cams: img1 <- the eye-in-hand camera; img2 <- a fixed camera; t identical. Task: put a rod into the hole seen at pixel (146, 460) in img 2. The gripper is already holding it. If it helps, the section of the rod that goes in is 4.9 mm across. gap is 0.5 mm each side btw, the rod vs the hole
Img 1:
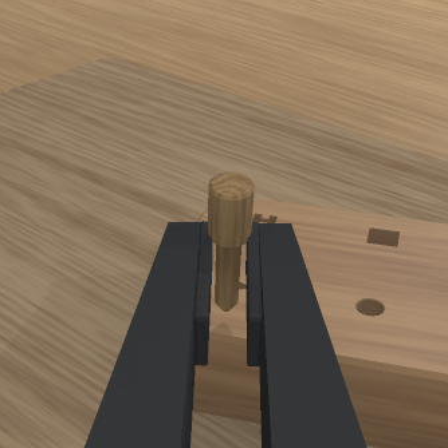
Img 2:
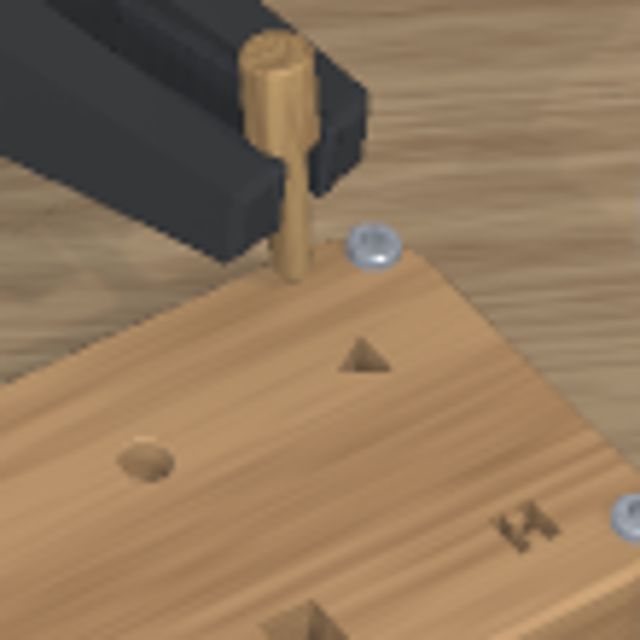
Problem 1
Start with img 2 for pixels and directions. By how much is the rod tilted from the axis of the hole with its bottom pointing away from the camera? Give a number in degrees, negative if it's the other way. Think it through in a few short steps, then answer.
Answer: If it were straight, the rod would be seen about 45° from end-on
It's seen about 50° from end-on
Its back end leans 50 - 45 = 5° away from the camera, so its bottom points toward the camera
So: -5

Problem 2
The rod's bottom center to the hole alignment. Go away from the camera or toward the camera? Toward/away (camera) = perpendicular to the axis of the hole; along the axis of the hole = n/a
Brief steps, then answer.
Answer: Img 2: bottom at (293, 281), hole at (146, 460)
Img 1: bottom at (226, 309), hole at (369, 306)
Let g be the gap along the axis, d the offset away from img 2's camera, and s the offset to the right in img 2
s ≈ 13.7 mm
In img 2 it looks 21.6 mm out along the axis: 0.68 g + 0.73 d - 0.01 s = 21.6
In img 1 it looks -4.8 mm out along the axis: 0.81 g - 0.44 d + 0.39 s = -4.8
Solving: g = 2.4 mm, d = 27.5 mm
So: toward

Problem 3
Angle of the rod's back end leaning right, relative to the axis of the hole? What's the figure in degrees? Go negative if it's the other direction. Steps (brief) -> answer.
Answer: Bottom at (293, 281)
30 mm back along its center line: (277, 68)
If it were straight, that would be at (318, 86)
The difference has a component of 43.0 px left
At about 9.28 px/mm, that's 43.0 / 9.28 = 4.6 mm
Its back end leans asin(4.6 / 30) = 9° that way, so its bottom points right
So: -9
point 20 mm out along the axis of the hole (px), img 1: (382, 225)
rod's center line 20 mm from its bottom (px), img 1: (229, 236)
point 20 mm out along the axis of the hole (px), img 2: (160, 333)
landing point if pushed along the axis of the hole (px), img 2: (291, 296)
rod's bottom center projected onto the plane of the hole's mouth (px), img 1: (225, 318)
